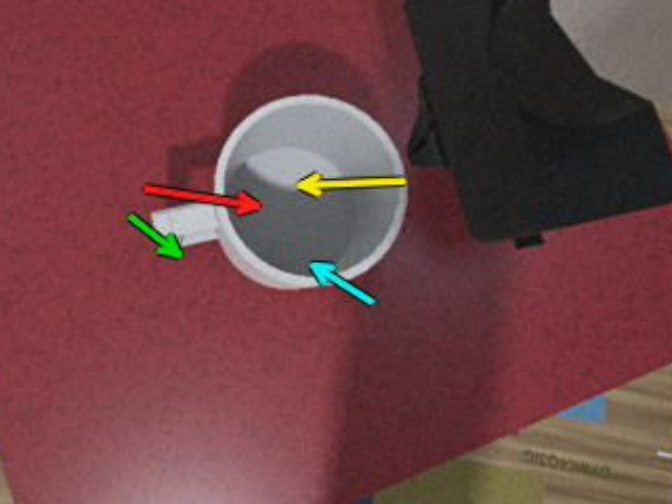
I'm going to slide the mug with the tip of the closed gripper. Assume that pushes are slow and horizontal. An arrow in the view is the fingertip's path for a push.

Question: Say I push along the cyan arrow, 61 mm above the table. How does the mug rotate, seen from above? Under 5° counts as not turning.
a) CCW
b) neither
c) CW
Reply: c
